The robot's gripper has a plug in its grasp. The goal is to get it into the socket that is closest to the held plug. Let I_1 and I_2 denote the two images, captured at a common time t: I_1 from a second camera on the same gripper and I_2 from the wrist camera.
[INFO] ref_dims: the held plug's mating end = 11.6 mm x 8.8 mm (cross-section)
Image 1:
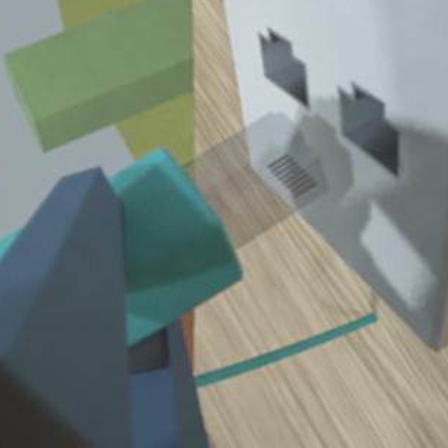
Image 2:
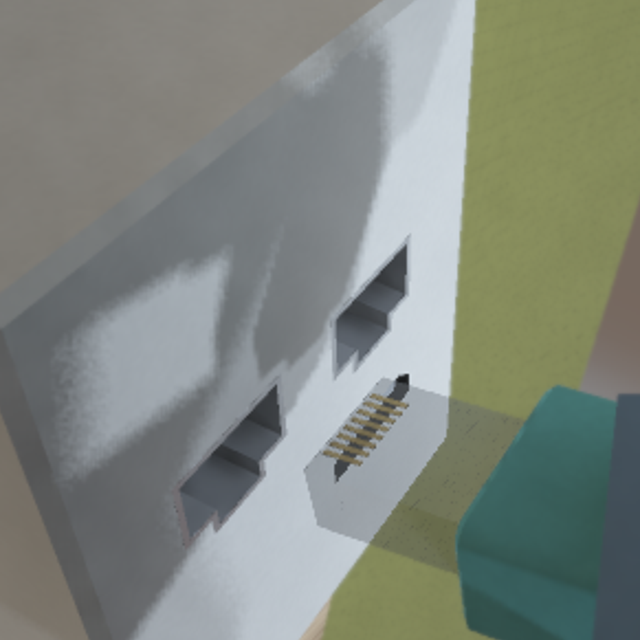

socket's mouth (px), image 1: (369, 133)
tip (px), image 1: (300, 149)
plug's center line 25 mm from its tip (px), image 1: (136, 249)
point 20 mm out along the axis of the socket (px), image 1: (237, 198)
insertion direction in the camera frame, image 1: [0.91, -0.37, 0.19]
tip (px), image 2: (348, 449)
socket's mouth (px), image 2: (233, 459)
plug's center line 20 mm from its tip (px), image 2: (566, 519)
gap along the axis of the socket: 8.0 mm
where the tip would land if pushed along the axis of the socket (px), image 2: (267, 411)
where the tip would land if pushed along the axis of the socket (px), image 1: (348, 126)
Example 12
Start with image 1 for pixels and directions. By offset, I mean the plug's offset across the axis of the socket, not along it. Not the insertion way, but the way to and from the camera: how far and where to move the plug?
4.4 mm closer to the camera
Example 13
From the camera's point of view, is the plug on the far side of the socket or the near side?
The far side
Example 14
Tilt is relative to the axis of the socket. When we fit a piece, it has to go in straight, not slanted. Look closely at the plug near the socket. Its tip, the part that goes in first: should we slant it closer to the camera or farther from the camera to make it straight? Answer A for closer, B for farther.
B
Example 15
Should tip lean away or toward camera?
away
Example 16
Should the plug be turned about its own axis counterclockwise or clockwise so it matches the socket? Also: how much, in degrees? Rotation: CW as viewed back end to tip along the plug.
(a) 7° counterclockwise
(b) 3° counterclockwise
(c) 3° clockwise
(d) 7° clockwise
b
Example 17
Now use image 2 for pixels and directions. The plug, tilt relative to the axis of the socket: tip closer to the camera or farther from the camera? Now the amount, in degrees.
farther, 8°
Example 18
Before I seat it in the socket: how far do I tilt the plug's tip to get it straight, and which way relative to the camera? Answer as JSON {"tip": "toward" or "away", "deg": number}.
{"tip": "toward", "deg": 8}
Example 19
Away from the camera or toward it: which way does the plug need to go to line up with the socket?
toward
